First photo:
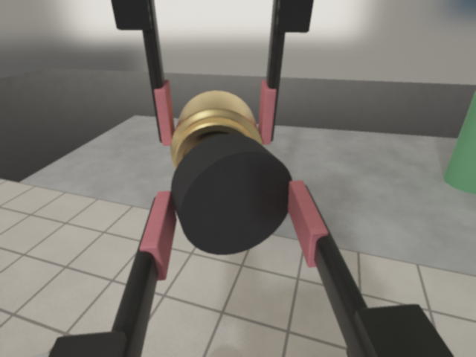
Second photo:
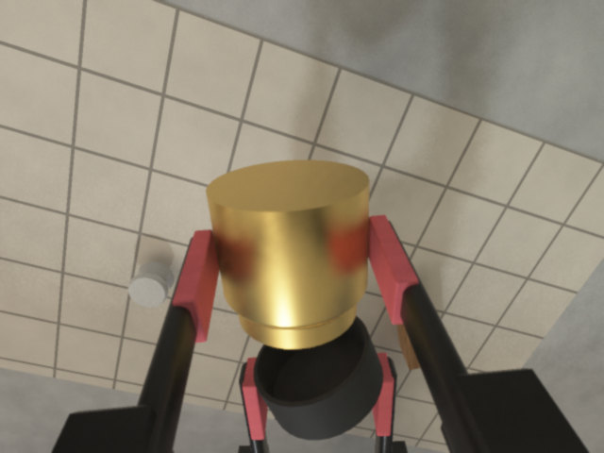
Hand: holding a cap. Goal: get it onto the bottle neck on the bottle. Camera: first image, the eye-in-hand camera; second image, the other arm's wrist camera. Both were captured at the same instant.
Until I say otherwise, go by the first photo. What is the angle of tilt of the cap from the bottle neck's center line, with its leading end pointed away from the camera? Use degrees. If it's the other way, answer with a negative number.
0

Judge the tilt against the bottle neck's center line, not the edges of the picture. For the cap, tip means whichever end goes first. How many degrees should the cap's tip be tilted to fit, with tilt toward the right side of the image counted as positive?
18°

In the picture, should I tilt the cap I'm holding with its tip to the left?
No
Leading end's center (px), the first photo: x=224, y=184
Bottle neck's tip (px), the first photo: x=217, y=163
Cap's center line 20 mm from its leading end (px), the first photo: x=239, y=205
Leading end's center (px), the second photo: x=309, y=350
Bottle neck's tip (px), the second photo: x=297, y=308
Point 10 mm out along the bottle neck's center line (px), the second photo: x=299, y=327
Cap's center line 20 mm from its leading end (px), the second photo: x=324, y=380
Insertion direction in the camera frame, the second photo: [-0.06, -0.91, -0.42]
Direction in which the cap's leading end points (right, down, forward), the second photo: [-0.37, -0.84, -0.41]
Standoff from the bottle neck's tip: 24 mm
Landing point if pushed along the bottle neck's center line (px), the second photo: x=306, y=307
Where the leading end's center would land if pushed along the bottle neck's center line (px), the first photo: x=223, y=163

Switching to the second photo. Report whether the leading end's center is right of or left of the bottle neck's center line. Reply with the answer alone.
Right

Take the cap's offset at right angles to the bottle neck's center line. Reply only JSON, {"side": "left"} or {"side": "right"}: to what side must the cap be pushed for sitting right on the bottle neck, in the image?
{"side": "left"}

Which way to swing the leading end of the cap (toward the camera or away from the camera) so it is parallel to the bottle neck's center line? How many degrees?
0°
